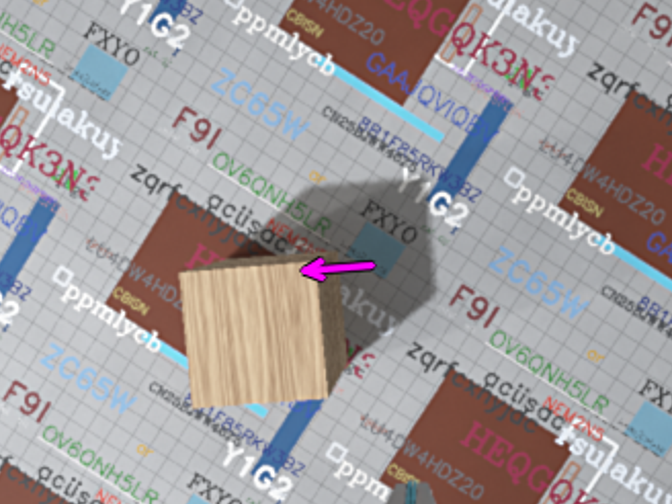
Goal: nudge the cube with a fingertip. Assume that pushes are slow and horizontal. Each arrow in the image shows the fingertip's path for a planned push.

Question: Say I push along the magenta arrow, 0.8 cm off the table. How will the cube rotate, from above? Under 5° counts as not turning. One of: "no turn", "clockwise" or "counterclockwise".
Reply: counterclockwise
